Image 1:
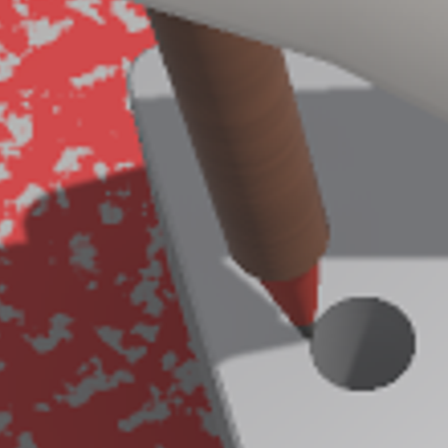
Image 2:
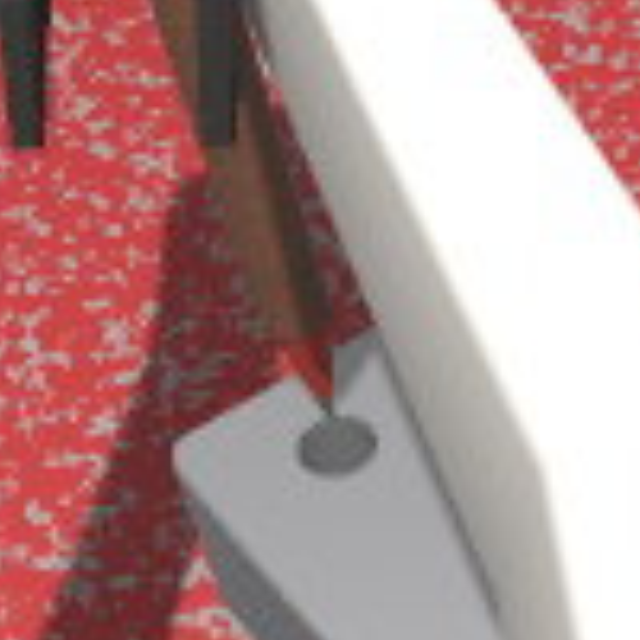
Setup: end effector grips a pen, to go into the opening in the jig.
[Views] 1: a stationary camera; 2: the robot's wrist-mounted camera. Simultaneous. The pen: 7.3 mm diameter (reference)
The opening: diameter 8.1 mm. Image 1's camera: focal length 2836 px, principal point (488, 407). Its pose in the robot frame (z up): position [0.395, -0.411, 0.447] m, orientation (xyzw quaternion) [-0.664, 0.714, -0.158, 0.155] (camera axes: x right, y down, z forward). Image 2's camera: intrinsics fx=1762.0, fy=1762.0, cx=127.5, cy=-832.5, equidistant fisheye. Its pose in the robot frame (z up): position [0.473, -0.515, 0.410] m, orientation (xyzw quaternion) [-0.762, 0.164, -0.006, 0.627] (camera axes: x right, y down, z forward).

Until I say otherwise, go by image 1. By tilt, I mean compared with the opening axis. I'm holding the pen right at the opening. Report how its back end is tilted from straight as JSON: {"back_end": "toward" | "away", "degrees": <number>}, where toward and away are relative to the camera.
{"back_end": "toward", "degrees": 2}
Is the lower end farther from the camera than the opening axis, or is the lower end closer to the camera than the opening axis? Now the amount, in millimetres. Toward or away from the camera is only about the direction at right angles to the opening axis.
1.1 mm farther
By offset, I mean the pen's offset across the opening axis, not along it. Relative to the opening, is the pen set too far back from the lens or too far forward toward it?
Too far back from the lens, 1.1 mm.
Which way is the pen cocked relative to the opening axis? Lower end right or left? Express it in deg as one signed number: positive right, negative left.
4
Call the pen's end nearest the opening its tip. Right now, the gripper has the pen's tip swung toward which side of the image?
Right
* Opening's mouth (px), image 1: (362, 343)
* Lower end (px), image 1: (309, 336)
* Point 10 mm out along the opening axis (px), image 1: (355, 281)
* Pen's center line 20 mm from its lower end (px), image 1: (272, 217)
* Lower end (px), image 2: (330, 415)
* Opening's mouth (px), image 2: (337, 446)
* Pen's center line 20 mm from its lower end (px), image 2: (290, 294)
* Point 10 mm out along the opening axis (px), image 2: (323, 391)
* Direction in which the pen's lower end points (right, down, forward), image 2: [0.25, 0.95, 0.17]
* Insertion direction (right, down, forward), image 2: [0.20, 0.96, 0.21]
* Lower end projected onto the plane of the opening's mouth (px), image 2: (331, 416)
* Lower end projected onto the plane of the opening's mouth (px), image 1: (309, 337)
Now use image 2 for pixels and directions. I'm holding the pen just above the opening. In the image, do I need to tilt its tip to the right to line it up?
No
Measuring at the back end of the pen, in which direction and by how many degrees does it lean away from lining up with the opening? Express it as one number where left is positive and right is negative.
+3°
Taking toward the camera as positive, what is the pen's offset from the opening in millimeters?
-4.1 mm
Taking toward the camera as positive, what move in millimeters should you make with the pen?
4.1 mm
